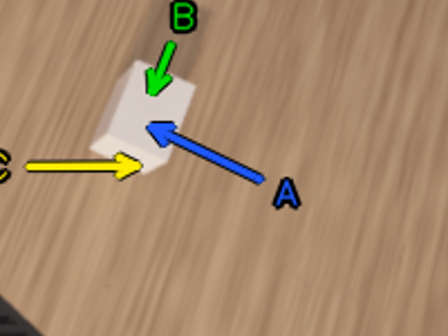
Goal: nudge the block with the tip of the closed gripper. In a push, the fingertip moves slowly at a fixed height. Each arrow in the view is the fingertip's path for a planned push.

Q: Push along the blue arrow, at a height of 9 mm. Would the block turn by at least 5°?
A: No.
